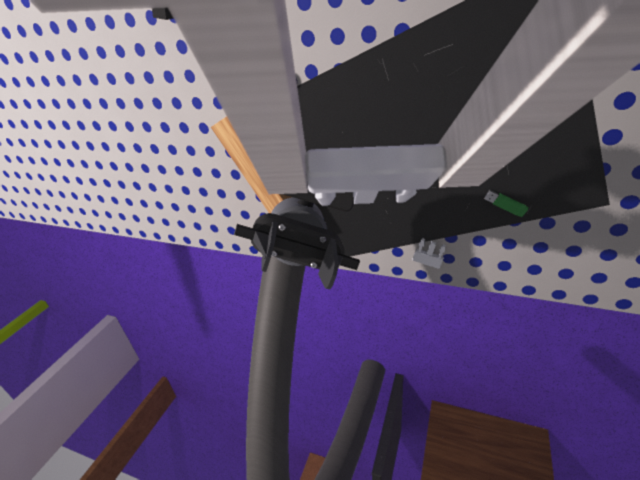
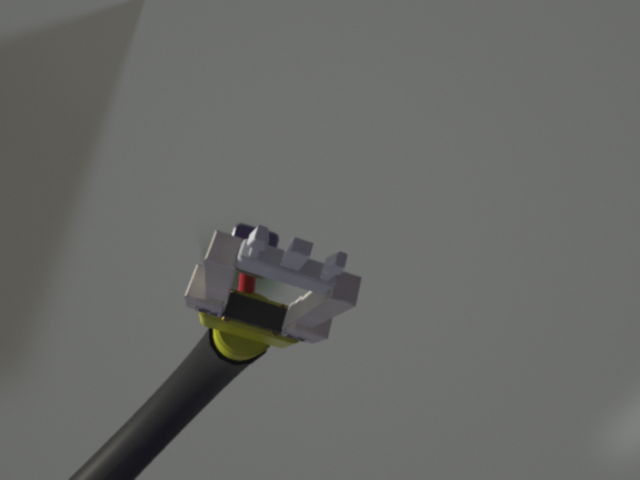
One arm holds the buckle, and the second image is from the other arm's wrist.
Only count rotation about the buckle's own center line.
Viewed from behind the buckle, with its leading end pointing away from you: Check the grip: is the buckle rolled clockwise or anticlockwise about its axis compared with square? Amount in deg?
0°
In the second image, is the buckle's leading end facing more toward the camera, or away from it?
toward
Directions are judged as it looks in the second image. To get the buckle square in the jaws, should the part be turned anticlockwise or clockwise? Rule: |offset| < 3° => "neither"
neither
